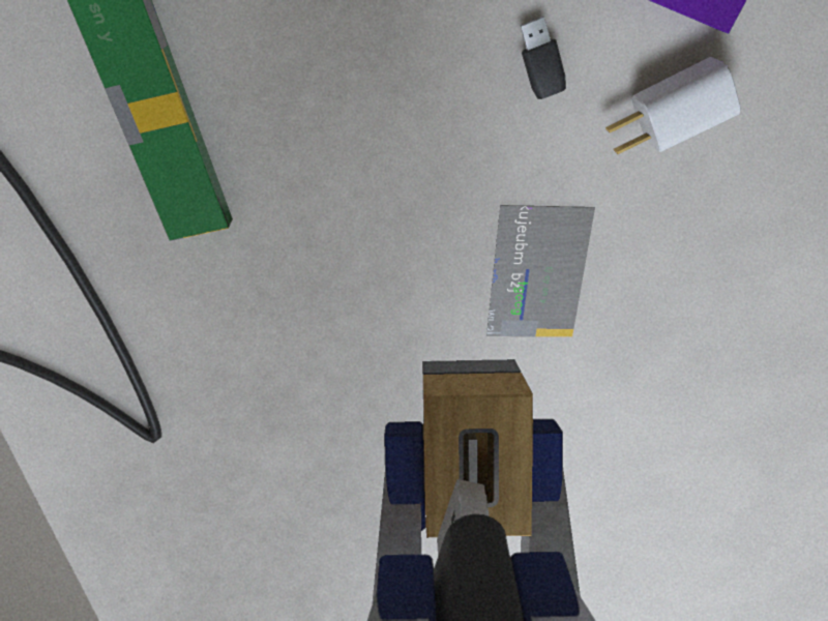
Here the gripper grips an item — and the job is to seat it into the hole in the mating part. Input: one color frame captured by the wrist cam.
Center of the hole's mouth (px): (478, 468)
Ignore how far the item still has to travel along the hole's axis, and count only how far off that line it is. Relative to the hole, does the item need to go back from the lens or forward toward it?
Forward toward the lens, 3.1 mm.
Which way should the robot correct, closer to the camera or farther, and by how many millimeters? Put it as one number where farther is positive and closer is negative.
-3.1 mm
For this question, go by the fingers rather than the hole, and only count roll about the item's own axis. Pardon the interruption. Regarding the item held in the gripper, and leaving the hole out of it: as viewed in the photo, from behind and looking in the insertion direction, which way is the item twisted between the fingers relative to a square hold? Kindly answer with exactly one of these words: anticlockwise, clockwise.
clockwise
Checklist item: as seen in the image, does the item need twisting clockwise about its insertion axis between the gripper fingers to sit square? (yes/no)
No
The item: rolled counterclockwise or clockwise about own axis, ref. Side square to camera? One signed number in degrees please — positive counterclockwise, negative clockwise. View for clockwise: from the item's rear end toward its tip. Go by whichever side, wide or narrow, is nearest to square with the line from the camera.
-22
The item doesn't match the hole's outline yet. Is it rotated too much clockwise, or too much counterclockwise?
It's rotated too much clockwise.
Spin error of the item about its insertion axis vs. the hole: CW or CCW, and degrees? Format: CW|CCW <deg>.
CW 16
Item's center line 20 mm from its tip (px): (470, 603)
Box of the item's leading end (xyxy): [436, 478, 484, 545]
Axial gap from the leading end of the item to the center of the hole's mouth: 8.4 mm
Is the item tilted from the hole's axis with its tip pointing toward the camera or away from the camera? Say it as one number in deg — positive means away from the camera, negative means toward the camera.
-9
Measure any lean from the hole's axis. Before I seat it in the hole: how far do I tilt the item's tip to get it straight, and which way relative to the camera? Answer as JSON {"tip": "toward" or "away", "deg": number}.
{"tip": "away", "deg": 9}
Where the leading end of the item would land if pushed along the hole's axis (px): (457, 489)
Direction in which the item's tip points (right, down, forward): [-0.01, -0.34, 0.94]
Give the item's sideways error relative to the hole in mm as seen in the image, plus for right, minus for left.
-4.2 mm
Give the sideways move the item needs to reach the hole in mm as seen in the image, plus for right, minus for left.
+4.2 mm
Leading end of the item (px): (460, 512)
